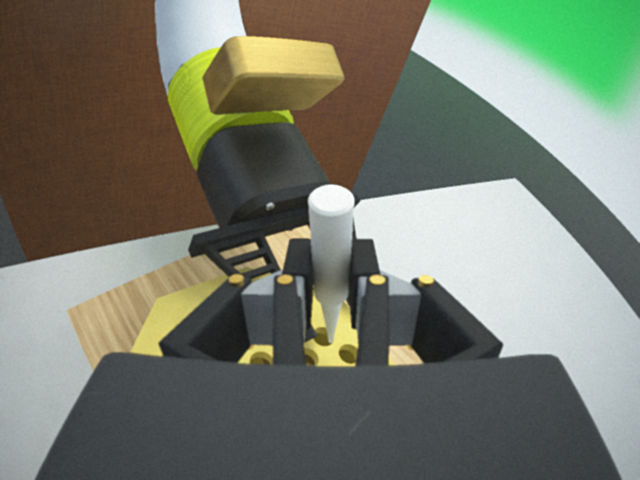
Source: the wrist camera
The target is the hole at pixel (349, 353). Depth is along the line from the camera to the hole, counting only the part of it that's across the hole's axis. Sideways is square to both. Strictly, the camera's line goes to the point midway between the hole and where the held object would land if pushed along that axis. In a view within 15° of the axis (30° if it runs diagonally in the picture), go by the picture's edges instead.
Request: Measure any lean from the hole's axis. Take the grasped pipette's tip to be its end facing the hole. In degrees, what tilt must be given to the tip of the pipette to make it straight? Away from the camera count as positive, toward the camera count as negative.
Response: -12°

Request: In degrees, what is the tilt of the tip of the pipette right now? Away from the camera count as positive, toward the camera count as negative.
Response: +12°

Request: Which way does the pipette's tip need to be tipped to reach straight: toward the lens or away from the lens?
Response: Toward the lens, by 12°.

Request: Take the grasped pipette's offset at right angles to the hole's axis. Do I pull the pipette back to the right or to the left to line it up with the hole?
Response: right

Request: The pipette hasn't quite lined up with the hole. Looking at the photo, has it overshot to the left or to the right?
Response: It has overshot to the left.

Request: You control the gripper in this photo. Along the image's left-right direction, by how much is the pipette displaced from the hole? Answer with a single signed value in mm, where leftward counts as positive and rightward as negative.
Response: +12 mm

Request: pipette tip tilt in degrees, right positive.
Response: 13

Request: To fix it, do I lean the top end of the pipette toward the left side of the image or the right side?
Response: Right side

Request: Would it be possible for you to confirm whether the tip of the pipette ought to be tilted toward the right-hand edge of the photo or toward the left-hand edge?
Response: It ought to be tilted toward the left-hand edge.
